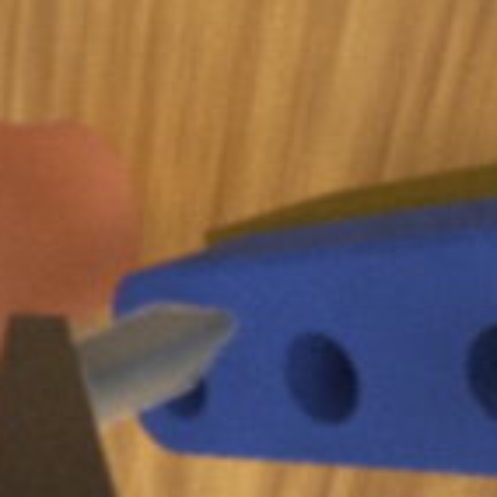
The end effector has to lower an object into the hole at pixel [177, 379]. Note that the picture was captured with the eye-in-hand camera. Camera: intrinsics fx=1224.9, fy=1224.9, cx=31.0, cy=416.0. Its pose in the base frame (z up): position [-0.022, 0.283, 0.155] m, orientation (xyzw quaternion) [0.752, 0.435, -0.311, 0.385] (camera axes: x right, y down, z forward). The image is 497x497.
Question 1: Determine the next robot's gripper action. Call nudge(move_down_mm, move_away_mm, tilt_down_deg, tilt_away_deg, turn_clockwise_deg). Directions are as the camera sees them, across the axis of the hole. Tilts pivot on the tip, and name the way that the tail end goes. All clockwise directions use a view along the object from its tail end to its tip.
nudge(4.6, 21.7, -2, -2, 0)
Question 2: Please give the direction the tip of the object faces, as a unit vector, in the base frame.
[-0.03, 0.04, -1.00]
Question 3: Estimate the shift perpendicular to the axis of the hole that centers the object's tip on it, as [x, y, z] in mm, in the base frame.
[1.3, -22.1, 0.0]
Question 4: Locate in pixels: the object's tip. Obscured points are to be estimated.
(229,321)
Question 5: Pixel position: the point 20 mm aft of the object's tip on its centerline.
(100,376)
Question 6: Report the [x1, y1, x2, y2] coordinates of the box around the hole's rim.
[149, 339, 206, 419]
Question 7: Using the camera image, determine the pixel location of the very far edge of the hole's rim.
(153,388)
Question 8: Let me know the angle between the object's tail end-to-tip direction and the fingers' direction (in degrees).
54°
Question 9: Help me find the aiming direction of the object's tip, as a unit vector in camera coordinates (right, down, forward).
[0.80, -0.35, 0.48]
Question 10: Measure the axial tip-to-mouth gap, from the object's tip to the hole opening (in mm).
6.1 mm
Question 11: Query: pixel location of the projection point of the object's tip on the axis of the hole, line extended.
(143,393)
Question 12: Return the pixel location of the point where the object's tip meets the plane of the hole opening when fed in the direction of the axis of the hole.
(265,307)
